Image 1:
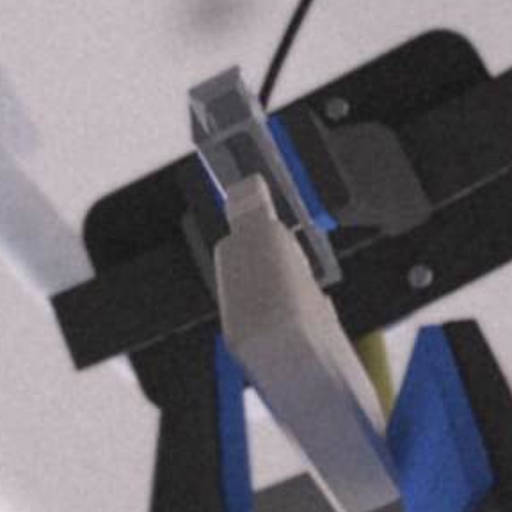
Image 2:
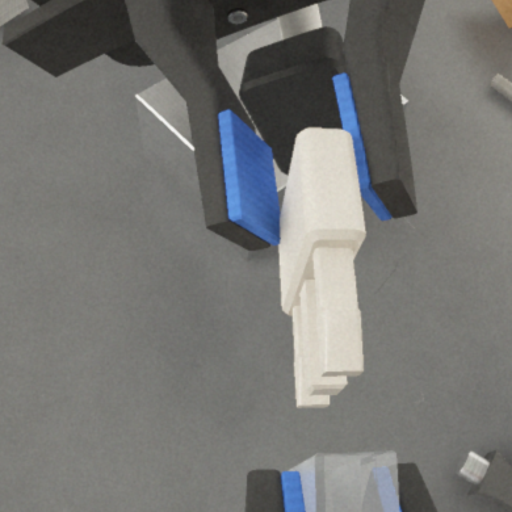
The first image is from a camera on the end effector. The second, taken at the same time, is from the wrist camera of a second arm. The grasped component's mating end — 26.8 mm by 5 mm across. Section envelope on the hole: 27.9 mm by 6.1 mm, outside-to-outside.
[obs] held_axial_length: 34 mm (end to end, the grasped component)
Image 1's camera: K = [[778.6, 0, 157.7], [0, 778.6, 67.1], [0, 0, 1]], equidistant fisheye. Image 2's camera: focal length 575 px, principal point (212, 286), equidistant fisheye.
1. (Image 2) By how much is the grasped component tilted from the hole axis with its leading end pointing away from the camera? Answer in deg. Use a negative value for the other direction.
0

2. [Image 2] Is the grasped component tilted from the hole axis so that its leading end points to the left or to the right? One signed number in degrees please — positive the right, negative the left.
0

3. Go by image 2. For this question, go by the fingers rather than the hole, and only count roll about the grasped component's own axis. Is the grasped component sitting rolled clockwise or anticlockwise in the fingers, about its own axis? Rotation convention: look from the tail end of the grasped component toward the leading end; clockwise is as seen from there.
Anticlockwise

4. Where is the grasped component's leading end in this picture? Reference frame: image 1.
(281, 251)

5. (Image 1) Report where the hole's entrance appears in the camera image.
(271, 215)

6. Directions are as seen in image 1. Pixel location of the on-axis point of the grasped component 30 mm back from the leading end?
(320, 403)

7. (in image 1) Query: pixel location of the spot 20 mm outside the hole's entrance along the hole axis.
(291, 293)

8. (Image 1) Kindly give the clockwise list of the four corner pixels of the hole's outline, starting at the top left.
(207, 147), (247, 127), (328, 275), (292, 293)

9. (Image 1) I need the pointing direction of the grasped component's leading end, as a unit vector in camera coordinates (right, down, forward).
[0.01, -0.30, 0.95]

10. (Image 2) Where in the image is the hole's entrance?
(328, 464)

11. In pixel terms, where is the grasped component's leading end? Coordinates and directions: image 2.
(325, 392)

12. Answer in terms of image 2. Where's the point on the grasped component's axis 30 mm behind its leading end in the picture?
(312, 204)

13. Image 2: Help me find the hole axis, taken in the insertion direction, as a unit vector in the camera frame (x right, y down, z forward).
[0.00, 0.92, -0.38]

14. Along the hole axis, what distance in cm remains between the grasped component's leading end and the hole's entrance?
1.01 cm

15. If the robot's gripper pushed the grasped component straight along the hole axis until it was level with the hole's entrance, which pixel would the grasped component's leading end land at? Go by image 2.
(329, 464)

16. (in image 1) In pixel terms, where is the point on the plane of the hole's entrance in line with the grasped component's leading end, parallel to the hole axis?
(272, 215)
